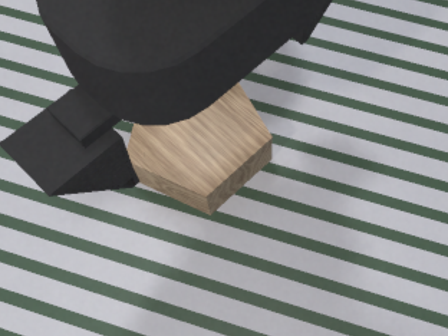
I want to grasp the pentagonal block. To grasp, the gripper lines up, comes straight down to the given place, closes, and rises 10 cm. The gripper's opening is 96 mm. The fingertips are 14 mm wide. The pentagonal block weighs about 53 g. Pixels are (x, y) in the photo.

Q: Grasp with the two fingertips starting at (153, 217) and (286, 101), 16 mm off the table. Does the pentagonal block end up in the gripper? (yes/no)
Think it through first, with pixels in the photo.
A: Way in: clear.
The fingers overlap it by 7 mm from their tips.
Width at the pads: 59 mm
Once gripped, the pads press on it about 20° from head-on.
Weight: about 53 g
Center of mass: (198, 139), 19 mm horizontally from the middle of where it's gripped
The pads can hold that.
Answer: yes
